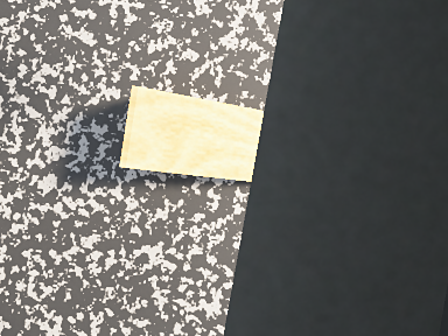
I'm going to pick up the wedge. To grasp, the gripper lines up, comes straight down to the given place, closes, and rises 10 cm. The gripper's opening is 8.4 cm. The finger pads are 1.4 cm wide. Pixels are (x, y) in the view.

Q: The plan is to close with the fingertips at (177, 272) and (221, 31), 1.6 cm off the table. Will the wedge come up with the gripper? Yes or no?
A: Yes
